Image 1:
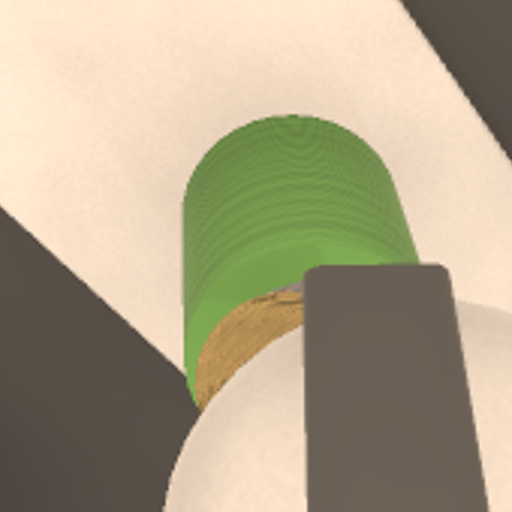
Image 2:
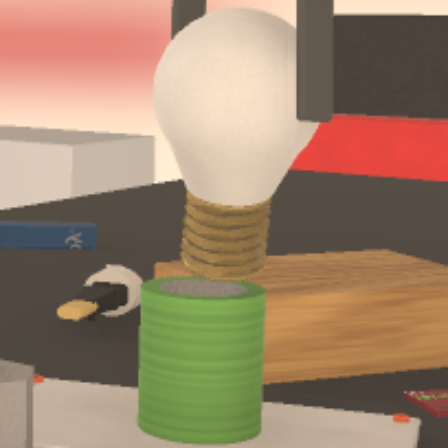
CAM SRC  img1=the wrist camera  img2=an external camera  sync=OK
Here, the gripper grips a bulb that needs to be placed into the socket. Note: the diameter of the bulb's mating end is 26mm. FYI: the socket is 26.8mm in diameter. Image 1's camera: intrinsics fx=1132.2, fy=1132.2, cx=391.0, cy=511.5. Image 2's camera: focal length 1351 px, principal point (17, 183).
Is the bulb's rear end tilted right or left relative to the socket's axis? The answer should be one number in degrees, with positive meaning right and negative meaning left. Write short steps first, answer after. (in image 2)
Leading end at (222, 262)
50 mm back along its center line: (236, 112)
If it were straight, that would be at (227, 100)
The difference has a component of 8.8 px right
At about 3.42 px/mm, that's 8.8 / 3.42 = 2.6 mm
Its rear end leans asin(2.6 / 50) = 3° that way, so its leading end points left
Final answer: 3
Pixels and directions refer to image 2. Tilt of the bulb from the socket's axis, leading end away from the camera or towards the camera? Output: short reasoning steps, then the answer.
If it were straight, the bulb would be seen about 80° from end-on
It's seen about 62° from end-on
Its rear end leans 80 - 62 = 18° towards the camera, so its leading end points away from the camera
Final answer: away
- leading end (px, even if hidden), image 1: (283, 378)
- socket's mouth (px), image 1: (315, 361)
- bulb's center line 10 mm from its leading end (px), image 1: (301, 401)
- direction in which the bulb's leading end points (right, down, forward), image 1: [-0.31, -0.40, 0.86]
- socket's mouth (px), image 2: (203, 287)
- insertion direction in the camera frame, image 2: [-0.01, 0.99, 0.12]
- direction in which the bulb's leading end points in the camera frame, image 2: [-0.02, 0.90, 0.43]
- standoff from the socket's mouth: 7.7 mm
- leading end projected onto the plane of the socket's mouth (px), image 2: (221, 287)
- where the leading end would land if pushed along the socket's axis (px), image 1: (279, 348)
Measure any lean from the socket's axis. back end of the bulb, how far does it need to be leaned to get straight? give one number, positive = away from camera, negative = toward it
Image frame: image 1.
+15°
